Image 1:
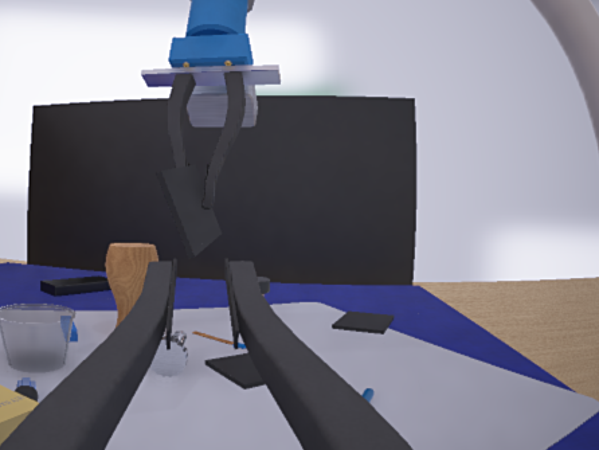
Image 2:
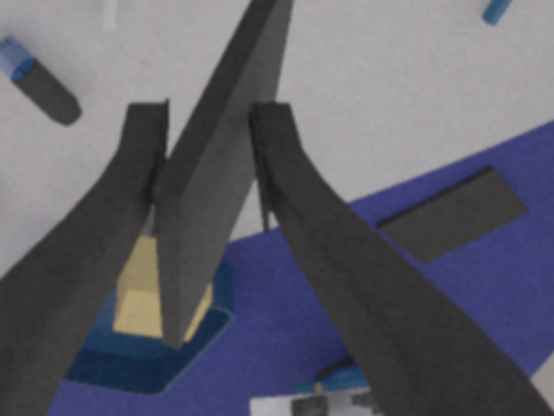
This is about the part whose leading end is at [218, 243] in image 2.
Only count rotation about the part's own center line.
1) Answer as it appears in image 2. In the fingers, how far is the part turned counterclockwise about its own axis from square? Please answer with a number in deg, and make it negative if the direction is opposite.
-22.2
